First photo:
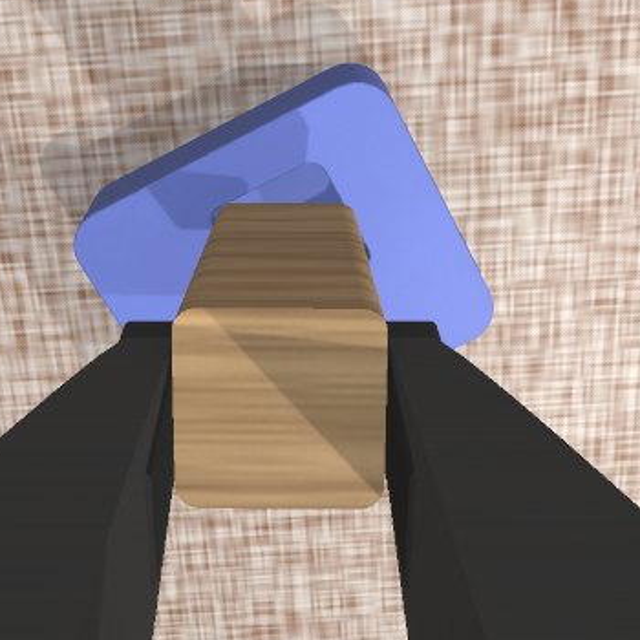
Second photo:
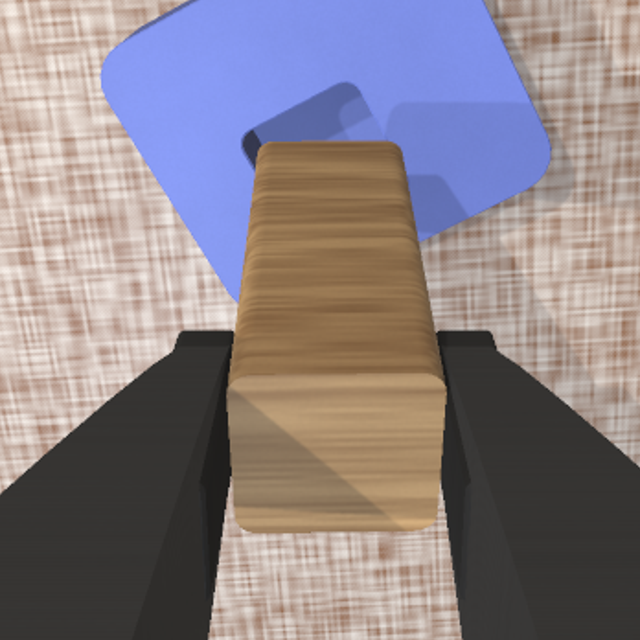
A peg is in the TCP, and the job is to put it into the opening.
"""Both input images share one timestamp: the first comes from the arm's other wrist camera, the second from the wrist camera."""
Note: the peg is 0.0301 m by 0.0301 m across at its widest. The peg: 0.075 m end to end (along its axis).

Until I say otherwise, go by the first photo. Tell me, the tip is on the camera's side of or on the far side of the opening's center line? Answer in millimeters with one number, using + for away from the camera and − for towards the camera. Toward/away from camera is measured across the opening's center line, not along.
-2.1

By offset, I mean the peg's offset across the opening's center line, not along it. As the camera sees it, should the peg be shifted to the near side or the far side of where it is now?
the far side

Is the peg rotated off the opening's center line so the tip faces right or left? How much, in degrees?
Right, 1°

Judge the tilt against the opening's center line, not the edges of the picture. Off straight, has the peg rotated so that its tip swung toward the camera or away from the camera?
Away from the camera

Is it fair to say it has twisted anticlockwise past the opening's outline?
No

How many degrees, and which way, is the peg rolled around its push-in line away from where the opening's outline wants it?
28° clockwise.

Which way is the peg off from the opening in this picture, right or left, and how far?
Left, 1.2 mm

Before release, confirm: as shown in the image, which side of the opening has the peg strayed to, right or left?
Left

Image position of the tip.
[286, 270]

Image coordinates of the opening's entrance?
[290, 239]

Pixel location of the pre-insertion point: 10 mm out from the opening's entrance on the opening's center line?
[291, 255]

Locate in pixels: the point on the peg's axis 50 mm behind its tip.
[282, 349]

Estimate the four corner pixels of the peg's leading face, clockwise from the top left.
[217, 202], [355, 203], [353, 336], [218, 335]

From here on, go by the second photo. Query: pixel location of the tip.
[330, 205]

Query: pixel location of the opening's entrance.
[325, 164]

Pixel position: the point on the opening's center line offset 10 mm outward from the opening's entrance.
[325, 177]

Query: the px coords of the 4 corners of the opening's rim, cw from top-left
[236, 138], [352, 77], [412, 189], [300, 245]

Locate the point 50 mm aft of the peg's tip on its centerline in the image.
[333, 350]

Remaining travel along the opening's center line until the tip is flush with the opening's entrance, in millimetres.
22.8 mm

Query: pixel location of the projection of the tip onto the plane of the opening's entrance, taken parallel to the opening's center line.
[330, 172]

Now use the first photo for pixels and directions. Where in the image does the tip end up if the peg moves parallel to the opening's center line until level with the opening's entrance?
[285, 231]

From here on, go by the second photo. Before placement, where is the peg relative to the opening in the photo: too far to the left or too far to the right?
It's too far to the right.

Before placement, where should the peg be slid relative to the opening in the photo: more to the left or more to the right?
It should be slid more to the left.
